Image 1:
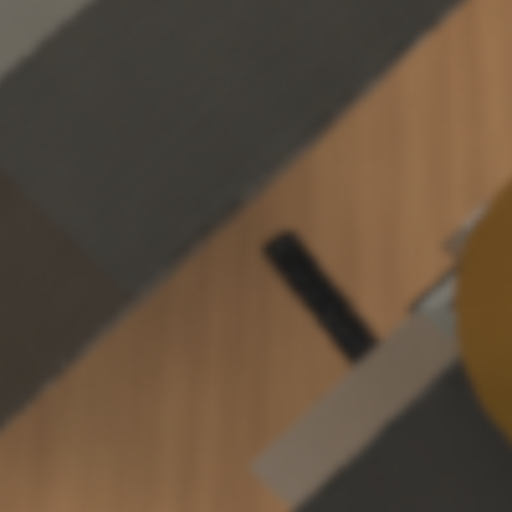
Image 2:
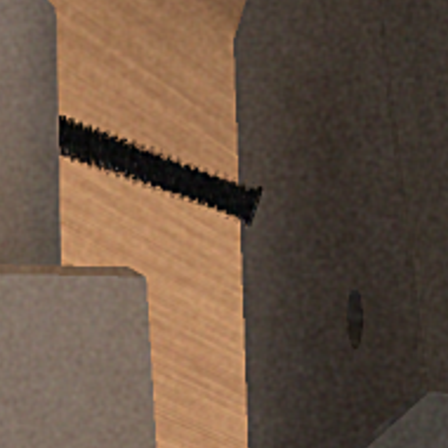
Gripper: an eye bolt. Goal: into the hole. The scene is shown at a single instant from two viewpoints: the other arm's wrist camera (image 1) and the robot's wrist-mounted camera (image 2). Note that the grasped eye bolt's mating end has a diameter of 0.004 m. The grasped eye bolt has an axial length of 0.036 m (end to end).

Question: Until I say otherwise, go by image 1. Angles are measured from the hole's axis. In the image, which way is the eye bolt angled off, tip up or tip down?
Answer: Tip up
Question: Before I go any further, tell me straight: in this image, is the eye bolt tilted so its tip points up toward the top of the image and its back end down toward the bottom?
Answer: Yes
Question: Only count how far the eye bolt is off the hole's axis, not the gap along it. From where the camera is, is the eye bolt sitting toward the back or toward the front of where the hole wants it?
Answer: back
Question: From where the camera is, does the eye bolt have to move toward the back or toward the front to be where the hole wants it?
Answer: front
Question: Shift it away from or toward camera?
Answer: Toward
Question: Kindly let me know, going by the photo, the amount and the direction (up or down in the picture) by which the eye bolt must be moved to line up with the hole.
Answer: Down, 3.8 mm
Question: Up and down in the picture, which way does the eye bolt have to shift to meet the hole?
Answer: Down
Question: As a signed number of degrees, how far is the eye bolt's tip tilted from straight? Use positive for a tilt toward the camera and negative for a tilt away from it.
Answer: +16.4°
